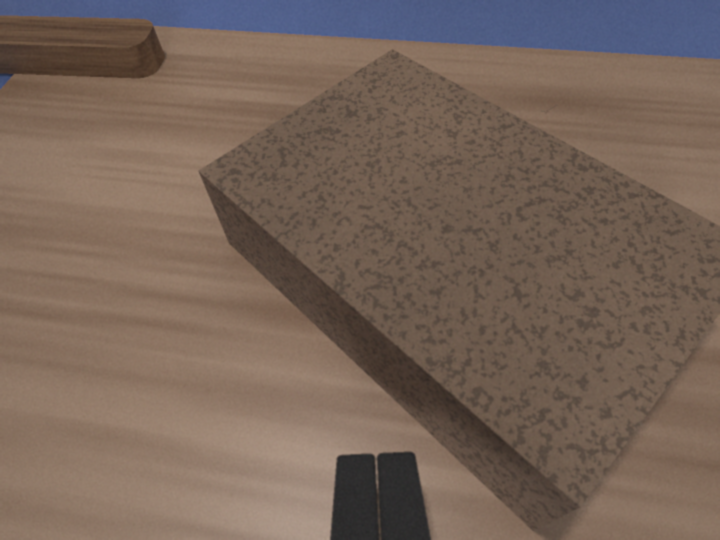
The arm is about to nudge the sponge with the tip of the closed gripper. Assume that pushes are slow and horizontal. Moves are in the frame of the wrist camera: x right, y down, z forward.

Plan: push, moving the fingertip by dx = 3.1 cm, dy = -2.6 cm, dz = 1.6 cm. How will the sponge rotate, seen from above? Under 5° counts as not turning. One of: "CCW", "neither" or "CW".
CCW

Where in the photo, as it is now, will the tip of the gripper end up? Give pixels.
(527, 314)
